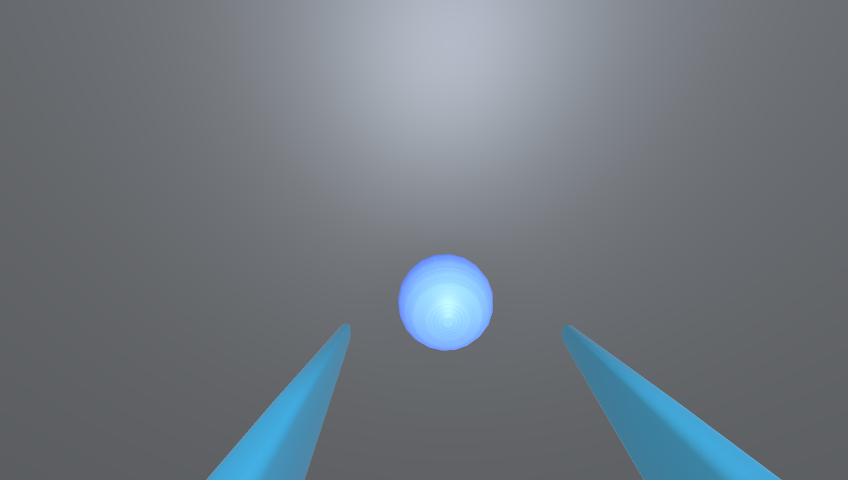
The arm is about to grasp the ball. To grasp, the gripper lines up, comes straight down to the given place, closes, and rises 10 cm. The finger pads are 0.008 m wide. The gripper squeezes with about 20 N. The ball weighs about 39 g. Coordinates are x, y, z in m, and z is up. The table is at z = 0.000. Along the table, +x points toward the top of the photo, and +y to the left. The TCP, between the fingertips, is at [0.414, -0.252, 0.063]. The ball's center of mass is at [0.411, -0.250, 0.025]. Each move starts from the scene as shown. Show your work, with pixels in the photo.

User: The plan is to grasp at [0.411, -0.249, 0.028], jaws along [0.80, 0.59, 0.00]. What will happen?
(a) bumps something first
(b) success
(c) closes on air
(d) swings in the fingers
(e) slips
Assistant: Open fingertips: [392, 235] and [493, 365]
Their height above the table: 0.028 m
Way in: clear.
The fingers overlap it by 0.022 m from their tips.
Width at the pads: 0.048 m
Once gripped, the pads press on it about 10° from head-on.
Weight: about 39 g
Center of mass: [445, 301], 0.001 m horizontally from the middle of where it's gripped
The pads can hold that.
Answer: b

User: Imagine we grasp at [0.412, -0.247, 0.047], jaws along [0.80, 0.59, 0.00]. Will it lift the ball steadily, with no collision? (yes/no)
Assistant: Open fingertips: [382, 244] and [494, 387]
Their height above the table: 0.047 m
Way in: clear.
The fingers overlap it by 0.002 m from their tips.
They meet a corner or a slope.
That's too steep for friction to hold.
Answer: no

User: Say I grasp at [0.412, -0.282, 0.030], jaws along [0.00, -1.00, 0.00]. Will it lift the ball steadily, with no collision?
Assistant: Open fingertips: [420, 303] and [595, 304]
Their height above the table: 0.030 m
Way in: a finger hits the ball at [419, 315].
Answer: No
